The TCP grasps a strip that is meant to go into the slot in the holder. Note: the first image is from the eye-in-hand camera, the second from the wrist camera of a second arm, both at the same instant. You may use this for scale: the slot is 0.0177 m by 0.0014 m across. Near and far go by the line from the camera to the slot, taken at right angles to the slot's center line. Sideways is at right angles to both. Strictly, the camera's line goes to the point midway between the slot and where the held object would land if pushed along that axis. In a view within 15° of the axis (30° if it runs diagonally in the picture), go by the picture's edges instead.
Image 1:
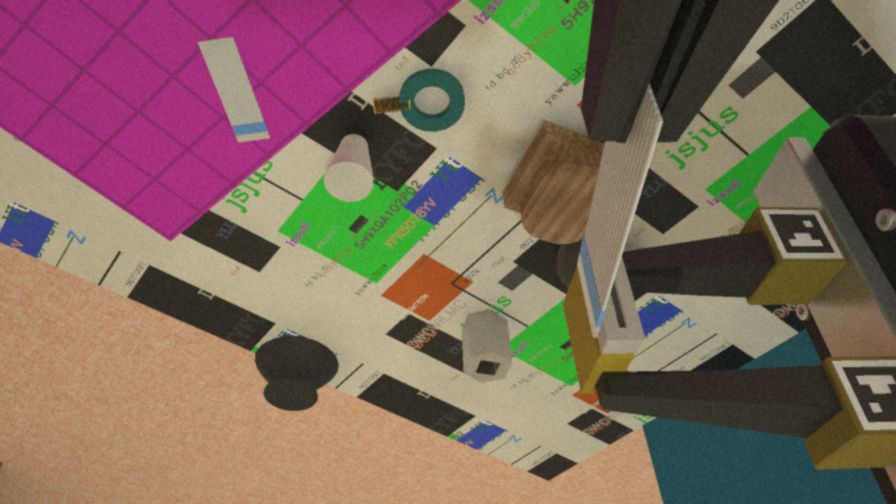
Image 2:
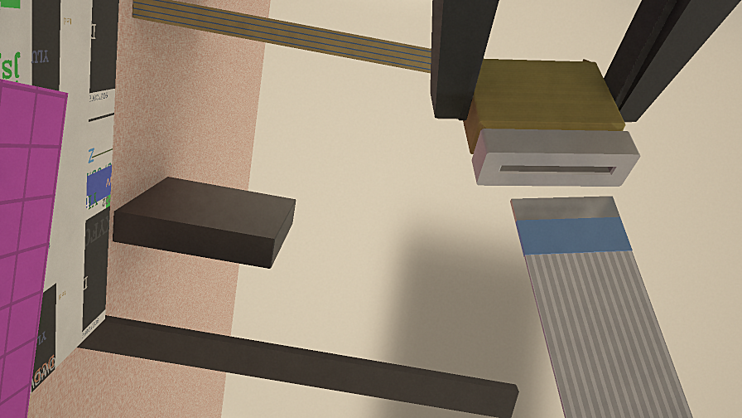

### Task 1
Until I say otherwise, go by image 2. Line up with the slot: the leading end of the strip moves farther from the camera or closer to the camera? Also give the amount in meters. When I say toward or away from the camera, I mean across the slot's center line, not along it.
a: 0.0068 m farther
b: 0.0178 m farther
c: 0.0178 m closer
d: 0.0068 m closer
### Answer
d

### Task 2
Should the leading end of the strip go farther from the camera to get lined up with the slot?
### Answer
No

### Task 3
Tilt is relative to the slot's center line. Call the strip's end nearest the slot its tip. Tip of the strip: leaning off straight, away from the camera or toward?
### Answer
Toward

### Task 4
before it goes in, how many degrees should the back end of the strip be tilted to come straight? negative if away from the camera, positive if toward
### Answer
+7°
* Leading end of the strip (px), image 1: (586, 299)
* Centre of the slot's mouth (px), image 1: (613, 289)
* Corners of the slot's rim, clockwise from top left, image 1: (601, 255), (607, 255), (626, 326), (619, 326)
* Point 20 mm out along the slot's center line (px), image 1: (643, 225)
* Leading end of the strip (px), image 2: (561, 198)
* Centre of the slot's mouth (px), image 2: (557, 170)
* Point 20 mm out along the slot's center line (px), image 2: (595, 283)
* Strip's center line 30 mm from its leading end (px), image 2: (619, 386)
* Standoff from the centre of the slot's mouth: 0.0005 m
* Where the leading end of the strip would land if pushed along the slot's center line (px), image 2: (560, 196)
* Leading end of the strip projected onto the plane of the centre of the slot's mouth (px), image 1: (586, 301)
